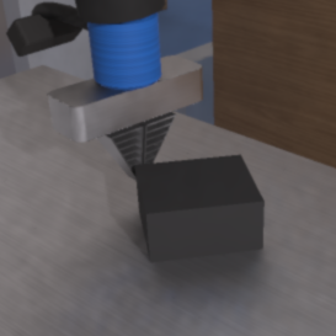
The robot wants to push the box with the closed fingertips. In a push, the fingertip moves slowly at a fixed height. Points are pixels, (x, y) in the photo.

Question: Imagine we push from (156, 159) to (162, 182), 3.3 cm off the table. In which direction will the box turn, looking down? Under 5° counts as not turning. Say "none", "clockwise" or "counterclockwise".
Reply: counterclockwise
